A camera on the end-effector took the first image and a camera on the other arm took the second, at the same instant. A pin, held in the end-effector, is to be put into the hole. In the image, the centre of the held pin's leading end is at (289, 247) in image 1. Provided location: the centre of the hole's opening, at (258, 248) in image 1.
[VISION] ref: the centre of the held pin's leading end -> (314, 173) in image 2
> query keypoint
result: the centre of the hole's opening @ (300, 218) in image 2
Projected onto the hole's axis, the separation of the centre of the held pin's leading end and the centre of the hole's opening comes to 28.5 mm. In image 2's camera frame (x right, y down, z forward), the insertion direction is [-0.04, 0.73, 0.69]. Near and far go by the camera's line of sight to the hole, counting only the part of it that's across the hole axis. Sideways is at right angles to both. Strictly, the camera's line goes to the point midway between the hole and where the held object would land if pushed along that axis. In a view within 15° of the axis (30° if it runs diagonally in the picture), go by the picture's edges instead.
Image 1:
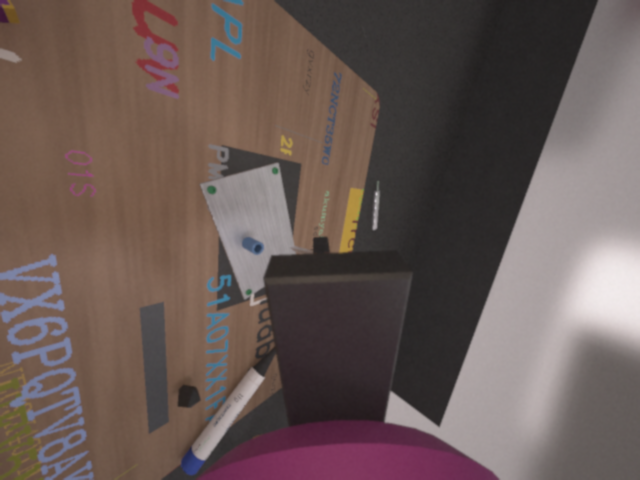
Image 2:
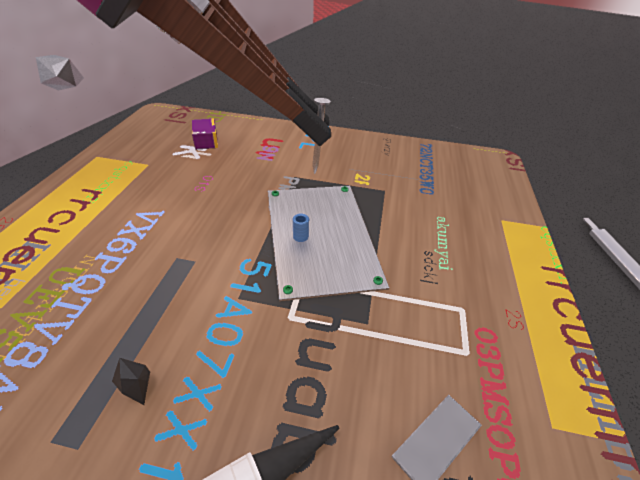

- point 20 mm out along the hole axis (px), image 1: (274, 256)
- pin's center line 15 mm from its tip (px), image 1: (304, 251)
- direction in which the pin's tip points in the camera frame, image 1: [-0.77, -0.17, 0.61]
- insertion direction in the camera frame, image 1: [-0.74, -0.27, 0.62]
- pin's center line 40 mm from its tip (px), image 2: (321, 106)
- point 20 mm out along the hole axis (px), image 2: (301, 192)
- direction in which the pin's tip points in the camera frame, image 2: [-0.10, 0.78, 0.61]
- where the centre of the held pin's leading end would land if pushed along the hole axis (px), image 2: (313, 211)
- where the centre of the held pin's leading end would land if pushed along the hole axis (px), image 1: (265, 236)

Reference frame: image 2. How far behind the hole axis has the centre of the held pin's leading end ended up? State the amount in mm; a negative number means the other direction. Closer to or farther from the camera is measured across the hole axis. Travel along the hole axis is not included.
7.8

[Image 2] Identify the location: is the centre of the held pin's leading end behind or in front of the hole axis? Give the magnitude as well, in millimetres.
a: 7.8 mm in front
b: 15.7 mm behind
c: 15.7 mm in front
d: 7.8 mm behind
d

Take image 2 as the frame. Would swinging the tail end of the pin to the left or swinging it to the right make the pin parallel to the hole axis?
left

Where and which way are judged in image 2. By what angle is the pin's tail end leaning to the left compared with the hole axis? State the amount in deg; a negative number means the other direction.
-4

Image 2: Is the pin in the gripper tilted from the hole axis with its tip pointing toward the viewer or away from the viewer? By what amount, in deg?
toward, 5 degrees
